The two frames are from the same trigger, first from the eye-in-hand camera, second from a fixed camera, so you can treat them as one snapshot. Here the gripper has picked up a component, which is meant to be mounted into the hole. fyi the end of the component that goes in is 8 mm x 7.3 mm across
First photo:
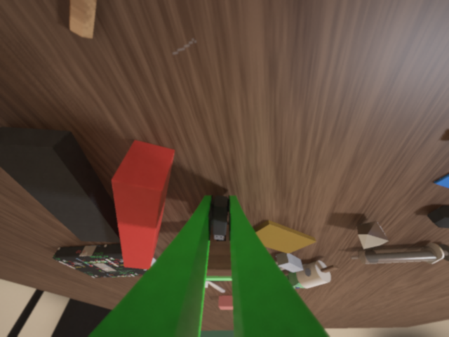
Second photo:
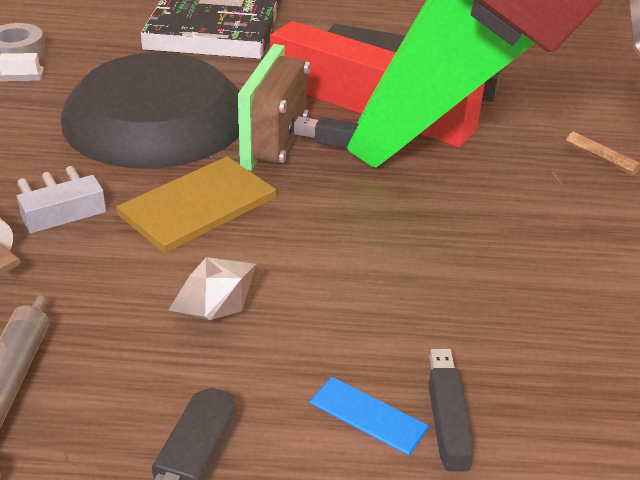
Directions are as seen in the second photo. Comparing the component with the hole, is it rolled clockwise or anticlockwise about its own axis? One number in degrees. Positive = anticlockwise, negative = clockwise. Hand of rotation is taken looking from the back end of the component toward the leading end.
-4

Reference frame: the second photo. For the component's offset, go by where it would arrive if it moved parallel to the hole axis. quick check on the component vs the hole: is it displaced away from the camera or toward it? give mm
away from the camera, 1.7 mm

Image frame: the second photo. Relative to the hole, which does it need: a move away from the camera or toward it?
toward

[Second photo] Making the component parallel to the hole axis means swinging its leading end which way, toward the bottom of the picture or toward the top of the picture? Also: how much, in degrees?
0 degrees
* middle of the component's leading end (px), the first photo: [219, 235]
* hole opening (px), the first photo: [221, 236]
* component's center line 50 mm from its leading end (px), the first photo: [220, 203]
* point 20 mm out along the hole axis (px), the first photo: [221, 225]
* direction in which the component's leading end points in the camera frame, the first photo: [-0.04, 0.71, 0.70]
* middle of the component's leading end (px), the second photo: [295, 125]
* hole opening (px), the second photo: [291, 126]
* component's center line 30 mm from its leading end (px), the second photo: [350, 135]
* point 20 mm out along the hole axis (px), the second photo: [327, 133]
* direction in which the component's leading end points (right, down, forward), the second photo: [-0.96, -0.20, 0.19]
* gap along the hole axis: 1.9 mm
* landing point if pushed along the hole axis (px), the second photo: [292, 125]
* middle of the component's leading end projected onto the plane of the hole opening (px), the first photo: [219, 236]

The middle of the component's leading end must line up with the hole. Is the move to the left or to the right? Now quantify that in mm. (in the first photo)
right, 1.9 mm
